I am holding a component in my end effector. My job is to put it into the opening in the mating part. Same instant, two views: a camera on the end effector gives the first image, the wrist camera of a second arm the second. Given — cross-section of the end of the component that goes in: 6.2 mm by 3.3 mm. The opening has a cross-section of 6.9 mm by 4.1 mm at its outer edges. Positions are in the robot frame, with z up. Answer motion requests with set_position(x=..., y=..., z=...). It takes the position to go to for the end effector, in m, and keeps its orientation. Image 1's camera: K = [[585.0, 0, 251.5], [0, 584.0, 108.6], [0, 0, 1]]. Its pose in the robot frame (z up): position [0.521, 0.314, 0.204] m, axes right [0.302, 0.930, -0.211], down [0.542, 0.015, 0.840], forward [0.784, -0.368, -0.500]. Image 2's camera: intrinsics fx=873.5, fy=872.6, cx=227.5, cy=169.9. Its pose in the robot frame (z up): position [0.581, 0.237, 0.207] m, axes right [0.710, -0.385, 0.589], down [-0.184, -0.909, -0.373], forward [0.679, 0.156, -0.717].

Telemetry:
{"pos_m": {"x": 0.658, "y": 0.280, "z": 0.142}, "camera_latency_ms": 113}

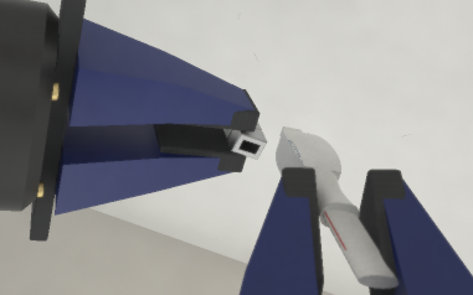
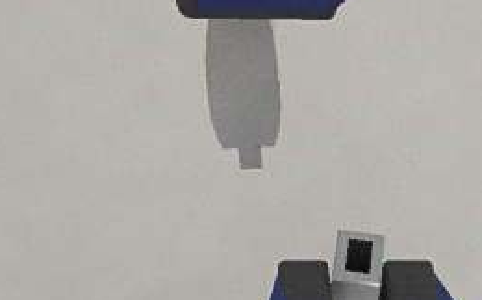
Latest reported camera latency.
113 ms
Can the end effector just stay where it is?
set_position(x=0.658, y=0.280, z=0.142)
